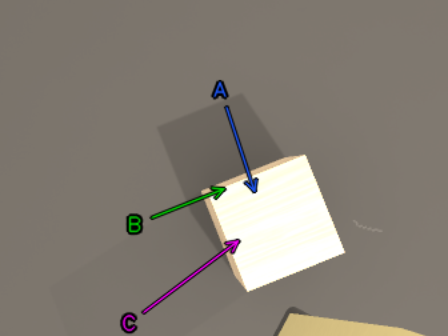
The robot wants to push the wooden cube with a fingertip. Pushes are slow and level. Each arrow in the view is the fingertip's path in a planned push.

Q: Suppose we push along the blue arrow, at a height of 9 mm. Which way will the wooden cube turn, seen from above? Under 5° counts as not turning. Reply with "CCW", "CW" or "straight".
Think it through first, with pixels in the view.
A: The push goes from (226, 107) to (254, 191).
In the view, it goes mostly down.
The center of mass is at (267, 219).
The push's line passes through the center of mass.
Pushing down, through the center of mass, slides it with almost no turn.
Answer: straight
